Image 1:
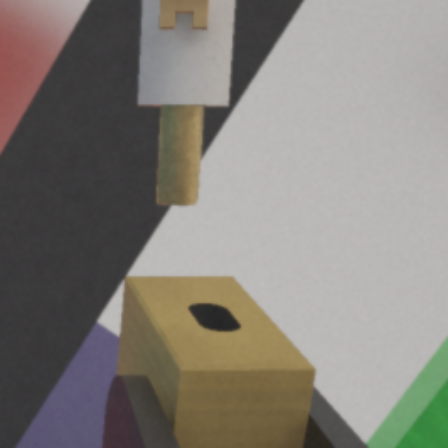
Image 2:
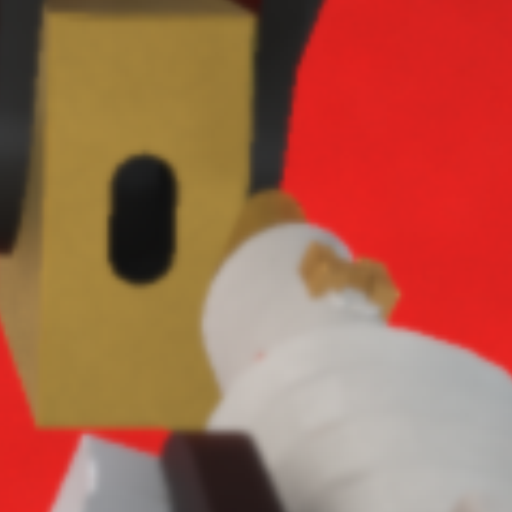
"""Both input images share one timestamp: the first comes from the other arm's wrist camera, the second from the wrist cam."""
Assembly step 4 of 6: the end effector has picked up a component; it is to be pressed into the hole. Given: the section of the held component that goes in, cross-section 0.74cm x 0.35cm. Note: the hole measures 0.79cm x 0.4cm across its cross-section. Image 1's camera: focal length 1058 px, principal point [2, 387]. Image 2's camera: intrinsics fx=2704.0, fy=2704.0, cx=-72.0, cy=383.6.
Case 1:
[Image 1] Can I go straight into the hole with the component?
Not yet. Tilt the component's rear end 3° right and 10° toward the camera, pivoting on its tip. Turn it 18° counterclockwise, as seen from its rear end. Move the component 4.5 mm right and 1.8 mm away from the camera. Then slide it straight in.
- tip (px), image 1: [177, 203]
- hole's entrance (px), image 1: [214, 316]
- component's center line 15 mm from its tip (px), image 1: [187, 29]
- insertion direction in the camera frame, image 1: [-0.03, 0.91, 0.41]
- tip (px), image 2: [256, 249]
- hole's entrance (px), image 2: [142, 220]
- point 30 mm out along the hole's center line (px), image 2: [220, 329]
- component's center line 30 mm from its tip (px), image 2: [359, 493]
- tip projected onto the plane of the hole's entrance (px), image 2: [224, 214]
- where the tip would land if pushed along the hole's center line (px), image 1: [165, 318]
